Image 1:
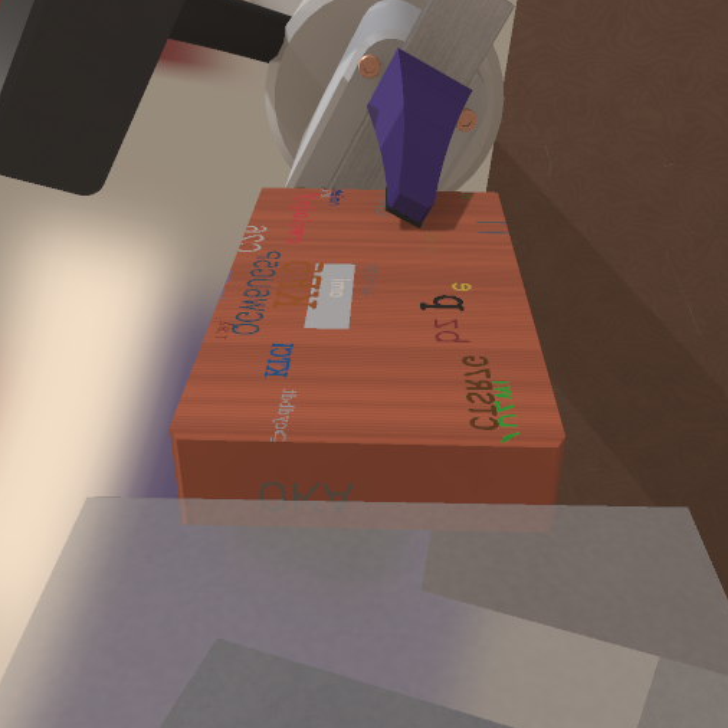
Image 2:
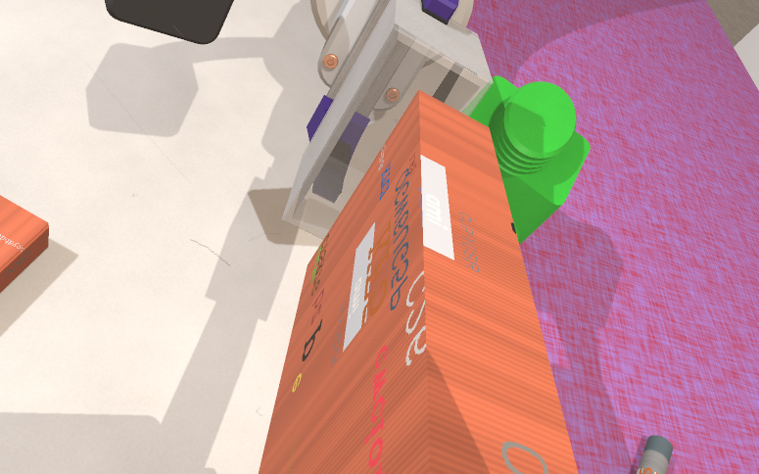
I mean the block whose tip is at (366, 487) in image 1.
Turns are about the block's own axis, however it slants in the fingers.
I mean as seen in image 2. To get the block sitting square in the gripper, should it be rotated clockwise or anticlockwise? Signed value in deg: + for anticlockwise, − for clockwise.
28
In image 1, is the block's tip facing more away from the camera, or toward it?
Toward
